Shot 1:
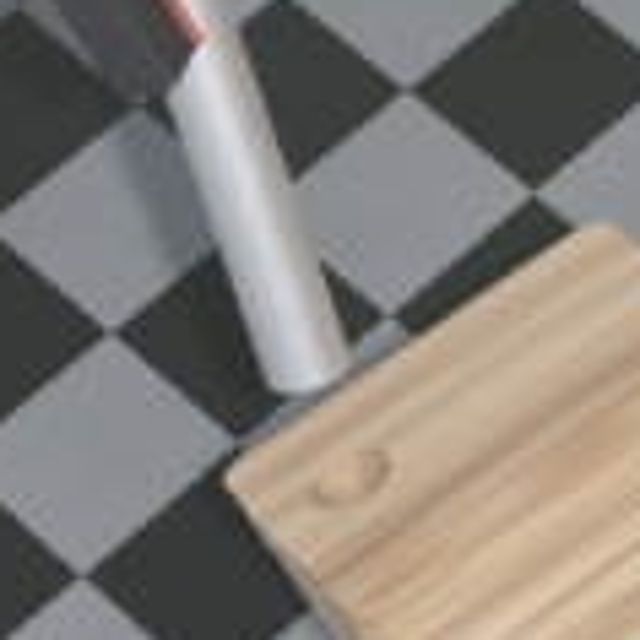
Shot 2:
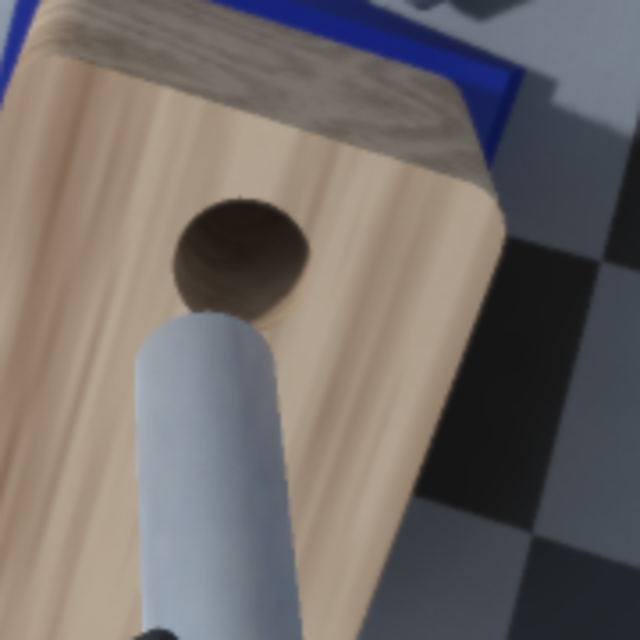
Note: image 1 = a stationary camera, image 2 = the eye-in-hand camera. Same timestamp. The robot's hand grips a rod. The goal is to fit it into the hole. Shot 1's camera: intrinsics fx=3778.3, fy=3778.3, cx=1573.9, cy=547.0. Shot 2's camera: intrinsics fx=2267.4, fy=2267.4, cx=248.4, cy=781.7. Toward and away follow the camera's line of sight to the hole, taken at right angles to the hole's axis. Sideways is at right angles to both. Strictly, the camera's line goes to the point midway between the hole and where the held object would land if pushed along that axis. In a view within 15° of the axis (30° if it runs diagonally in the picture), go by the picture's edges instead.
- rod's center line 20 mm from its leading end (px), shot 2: [214, 515]
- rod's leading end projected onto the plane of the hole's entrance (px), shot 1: [375, 473]

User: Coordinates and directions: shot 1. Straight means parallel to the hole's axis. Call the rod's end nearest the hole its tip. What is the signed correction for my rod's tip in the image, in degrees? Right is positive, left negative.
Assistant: 13.3°

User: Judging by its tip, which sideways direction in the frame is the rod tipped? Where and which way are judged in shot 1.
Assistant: Left
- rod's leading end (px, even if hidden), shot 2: [204, 364]
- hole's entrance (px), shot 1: [349, 479]

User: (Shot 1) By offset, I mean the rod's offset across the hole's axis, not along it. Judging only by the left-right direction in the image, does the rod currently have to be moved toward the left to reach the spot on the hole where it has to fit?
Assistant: Yes

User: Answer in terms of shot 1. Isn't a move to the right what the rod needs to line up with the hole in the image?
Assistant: No
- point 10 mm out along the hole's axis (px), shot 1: [316, 430]
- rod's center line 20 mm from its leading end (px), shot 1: [267, 251]
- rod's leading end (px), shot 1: [312, 378]
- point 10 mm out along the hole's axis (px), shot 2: [242, 302]
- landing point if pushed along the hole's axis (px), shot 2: [207, 293]
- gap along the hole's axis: 18.8 mm
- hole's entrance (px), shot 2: [242, 267]
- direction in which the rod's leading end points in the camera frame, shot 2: [-0.05, -0.72, 0.69]

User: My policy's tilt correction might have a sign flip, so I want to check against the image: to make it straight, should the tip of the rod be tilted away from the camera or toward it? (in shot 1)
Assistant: The tip should be tilted away from the camera.

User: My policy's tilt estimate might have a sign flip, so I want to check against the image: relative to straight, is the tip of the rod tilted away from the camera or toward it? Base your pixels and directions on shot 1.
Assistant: The tip is tilted toward the camera.
